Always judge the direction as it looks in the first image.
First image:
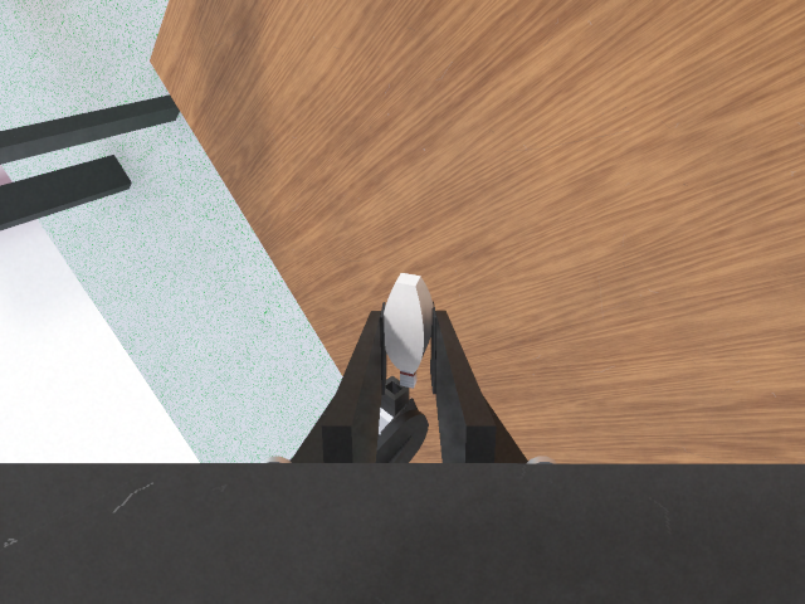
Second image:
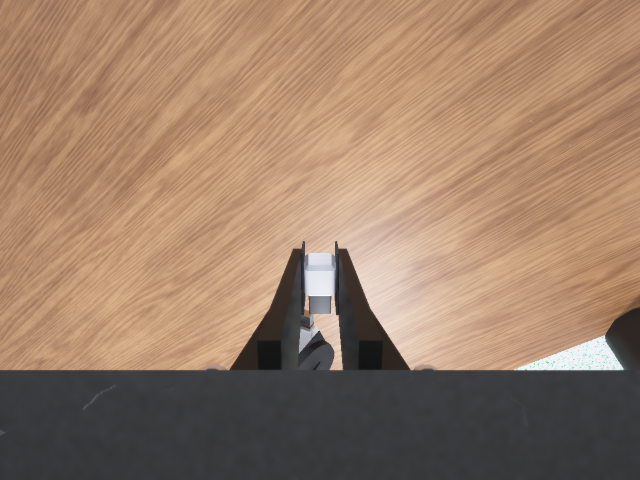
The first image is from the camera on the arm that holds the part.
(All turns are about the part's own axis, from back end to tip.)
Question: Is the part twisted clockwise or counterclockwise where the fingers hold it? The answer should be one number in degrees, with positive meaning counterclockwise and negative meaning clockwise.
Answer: -18

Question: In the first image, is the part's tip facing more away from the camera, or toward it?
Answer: Away
